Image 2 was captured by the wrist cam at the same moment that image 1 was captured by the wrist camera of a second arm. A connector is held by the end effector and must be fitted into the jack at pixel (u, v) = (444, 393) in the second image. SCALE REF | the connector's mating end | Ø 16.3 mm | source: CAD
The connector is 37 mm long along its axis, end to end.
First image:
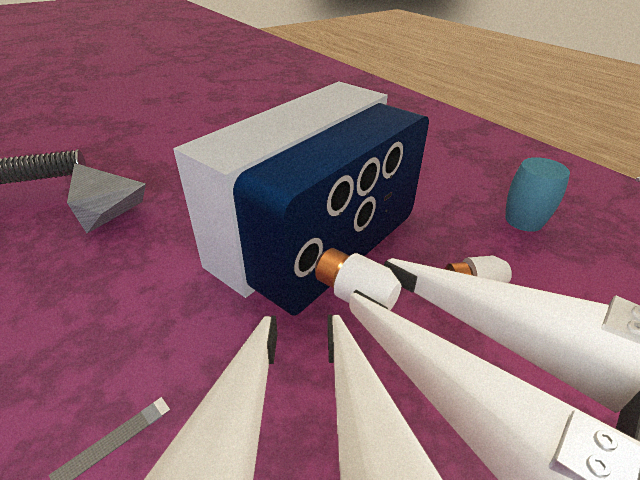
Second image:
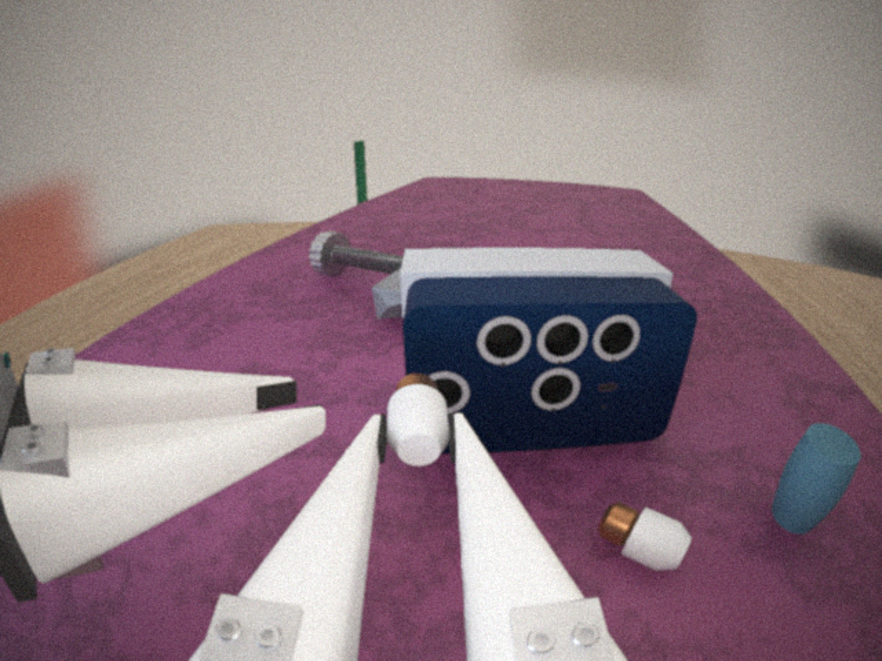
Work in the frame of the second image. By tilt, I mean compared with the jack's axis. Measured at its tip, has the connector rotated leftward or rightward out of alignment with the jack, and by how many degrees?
Leftward, 3°
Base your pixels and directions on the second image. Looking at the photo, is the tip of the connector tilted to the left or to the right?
To the left.
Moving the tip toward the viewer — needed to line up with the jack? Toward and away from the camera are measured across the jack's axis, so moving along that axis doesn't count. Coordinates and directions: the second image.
no
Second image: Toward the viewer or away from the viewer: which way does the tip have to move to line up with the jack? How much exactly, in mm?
14.7 mm away
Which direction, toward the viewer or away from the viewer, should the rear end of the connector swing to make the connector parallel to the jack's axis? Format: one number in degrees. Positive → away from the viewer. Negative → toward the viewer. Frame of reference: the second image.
0
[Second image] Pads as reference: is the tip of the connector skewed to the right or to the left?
left
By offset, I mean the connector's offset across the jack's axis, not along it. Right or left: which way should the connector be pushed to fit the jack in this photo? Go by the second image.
It should be pushed to the right.
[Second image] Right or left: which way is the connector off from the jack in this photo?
It's off to the left.
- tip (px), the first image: [322, 262]
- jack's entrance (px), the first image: [308, 257]
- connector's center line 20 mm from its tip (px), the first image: [359, 280]
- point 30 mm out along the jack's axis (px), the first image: [355, 284]
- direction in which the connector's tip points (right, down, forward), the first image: [-0.80, -0.38, 0.46]
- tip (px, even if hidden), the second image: [416, 388]
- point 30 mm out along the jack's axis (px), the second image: [445, 436]
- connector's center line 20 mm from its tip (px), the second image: [417, 419]
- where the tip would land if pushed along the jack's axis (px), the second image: [417, 364]
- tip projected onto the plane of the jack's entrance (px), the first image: [293, 245]
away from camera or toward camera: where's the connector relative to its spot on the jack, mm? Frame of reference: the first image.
toward camera, 18.6 mm
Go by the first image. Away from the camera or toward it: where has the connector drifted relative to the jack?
Toward it
